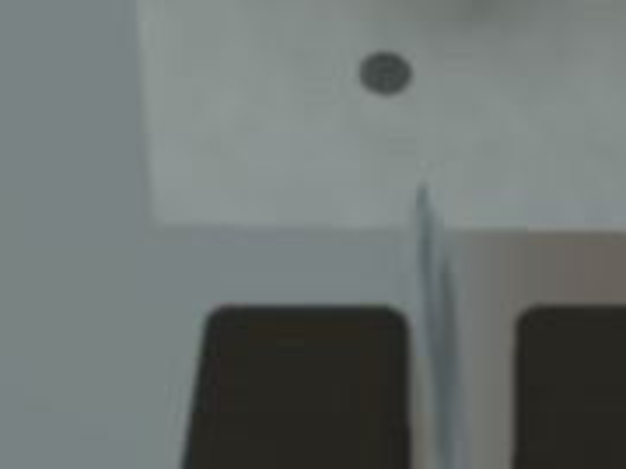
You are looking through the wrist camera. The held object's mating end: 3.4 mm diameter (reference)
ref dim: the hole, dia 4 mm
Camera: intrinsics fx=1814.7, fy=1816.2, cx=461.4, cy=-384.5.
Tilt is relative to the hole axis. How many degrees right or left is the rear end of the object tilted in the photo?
4.8° right.
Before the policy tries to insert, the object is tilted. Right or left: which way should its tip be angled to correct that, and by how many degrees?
Right, 4.8 degrees
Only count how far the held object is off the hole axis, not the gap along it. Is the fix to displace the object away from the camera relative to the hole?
No
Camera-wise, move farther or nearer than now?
Nearer
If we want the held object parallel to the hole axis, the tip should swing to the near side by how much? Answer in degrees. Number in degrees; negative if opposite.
0.9
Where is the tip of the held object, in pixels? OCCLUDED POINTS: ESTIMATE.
(422, 187)
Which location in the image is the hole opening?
(385, 73)
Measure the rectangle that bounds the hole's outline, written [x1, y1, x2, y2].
[358, 51, 412, 95]
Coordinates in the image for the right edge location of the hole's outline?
(412, 76)
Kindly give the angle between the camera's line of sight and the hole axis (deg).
38.0
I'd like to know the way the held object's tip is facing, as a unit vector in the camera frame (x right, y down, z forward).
[-0.06, -0.39, 0.92]
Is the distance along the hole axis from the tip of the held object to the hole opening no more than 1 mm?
No
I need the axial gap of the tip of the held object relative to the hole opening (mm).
8.5
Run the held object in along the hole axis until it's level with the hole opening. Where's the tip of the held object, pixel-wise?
(428, 107)
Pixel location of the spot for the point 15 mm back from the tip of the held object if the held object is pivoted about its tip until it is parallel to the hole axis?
(412, 356)
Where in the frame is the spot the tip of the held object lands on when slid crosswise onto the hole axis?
(377, 152)
